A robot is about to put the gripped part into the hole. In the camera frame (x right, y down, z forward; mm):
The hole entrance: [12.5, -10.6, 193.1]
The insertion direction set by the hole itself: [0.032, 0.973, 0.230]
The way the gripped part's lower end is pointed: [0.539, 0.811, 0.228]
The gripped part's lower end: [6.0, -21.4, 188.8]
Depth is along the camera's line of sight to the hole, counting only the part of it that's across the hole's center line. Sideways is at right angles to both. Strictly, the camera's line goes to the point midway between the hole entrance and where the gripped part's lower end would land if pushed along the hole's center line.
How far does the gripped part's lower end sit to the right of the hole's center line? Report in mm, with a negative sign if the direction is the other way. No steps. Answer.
-6.0

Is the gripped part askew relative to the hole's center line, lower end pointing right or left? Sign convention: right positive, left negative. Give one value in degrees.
31

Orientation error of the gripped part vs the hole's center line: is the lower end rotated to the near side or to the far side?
Far side

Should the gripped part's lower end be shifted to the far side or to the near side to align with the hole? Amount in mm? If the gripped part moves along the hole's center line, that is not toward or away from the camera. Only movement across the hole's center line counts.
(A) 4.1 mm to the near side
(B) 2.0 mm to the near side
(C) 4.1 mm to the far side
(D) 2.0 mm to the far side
D
